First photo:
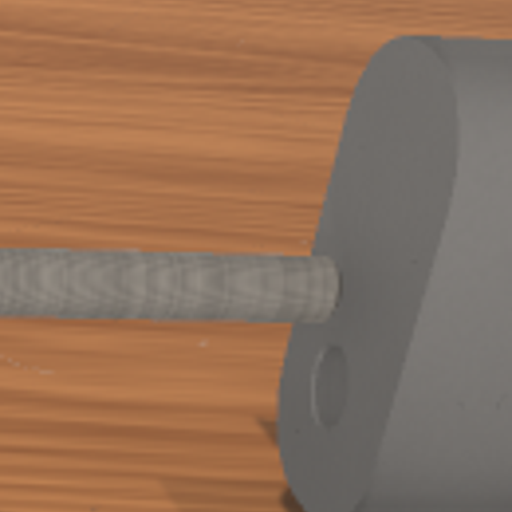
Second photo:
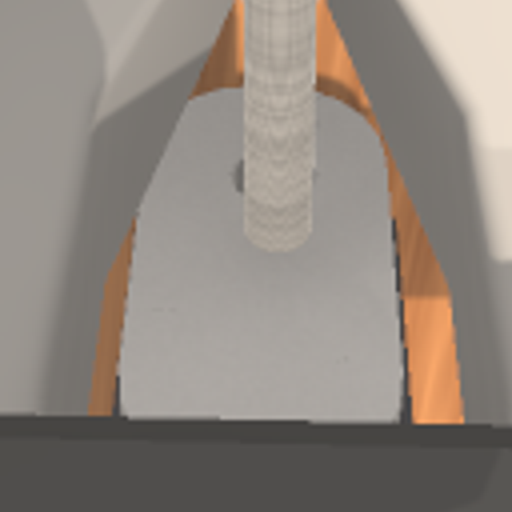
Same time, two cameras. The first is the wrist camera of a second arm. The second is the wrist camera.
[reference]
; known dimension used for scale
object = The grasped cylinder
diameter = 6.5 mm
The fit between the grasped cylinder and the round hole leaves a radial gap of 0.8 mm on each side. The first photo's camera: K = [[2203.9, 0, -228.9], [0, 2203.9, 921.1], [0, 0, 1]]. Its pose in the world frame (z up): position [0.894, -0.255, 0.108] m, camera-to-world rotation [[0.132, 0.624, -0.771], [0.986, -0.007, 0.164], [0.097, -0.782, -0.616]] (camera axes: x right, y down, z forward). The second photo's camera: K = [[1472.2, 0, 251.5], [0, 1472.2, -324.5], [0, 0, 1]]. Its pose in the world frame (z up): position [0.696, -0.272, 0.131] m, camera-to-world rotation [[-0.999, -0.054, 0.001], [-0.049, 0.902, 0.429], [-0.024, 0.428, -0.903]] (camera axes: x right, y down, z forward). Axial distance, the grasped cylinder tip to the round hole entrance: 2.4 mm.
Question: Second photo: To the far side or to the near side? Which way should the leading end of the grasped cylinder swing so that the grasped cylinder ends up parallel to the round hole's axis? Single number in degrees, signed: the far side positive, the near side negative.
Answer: 0

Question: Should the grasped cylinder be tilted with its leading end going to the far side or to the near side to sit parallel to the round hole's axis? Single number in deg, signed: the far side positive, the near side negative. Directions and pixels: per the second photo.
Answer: 0

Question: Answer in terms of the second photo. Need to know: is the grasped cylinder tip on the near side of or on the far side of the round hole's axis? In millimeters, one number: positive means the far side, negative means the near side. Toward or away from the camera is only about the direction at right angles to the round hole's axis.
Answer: -10.2

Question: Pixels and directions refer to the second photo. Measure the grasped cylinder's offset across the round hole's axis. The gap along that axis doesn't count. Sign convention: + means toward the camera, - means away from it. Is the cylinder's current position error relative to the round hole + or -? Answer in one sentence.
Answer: The error is +.
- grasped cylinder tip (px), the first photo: (331, 290)
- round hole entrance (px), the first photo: (329, 386)
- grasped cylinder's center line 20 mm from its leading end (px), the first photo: (143, 285)
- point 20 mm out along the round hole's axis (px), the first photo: (146, 384)
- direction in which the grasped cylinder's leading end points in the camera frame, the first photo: [0.98, -0.04, 0.20]
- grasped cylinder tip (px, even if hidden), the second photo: (277, 232)
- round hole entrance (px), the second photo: (274, 173)
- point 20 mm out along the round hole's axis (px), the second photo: (275, 17)
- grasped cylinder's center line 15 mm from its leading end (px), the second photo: (278, 111)
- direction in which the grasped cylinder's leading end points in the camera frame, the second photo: [0.00, 0.90, 0.43]
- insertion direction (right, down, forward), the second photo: [0.00, 0.90, 0.43]
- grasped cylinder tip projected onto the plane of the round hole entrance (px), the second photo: (277, 250)
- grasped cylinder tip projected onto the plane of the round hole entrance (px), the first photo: (353, 290)
